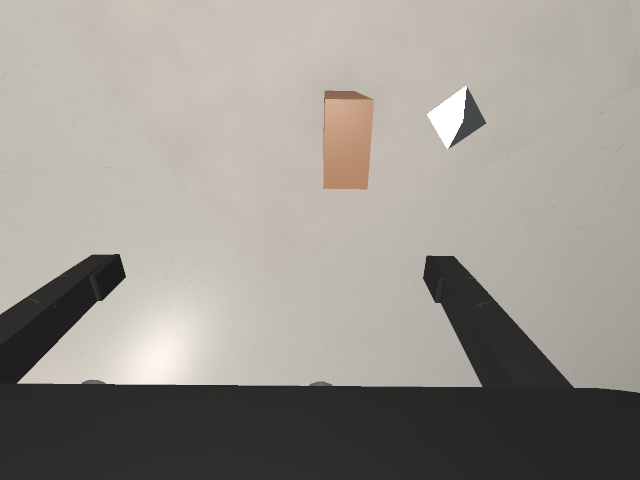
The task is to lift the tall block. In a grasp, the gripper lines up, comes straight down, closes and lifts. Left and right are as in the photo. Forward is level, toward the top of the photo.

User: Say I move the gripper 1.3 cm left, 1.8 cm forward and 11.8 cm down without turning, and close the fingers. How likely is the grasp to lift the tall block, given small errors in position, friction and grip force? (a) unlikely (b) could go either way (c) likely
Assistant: a

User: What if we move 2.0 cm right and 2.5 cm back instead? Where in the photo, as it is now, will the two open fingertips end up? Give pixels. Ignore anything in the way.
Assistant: (191, 322) and (468, 323)

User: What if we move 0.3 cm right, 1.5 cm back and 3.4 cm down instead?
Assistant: (178, 256) and (407, 257)

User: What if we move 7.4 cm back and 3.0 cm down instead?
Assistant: (189, 360) and (390, 361)

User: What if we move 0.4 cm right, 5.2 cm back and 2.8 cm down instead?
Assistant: (188, 327) and (402, 329)
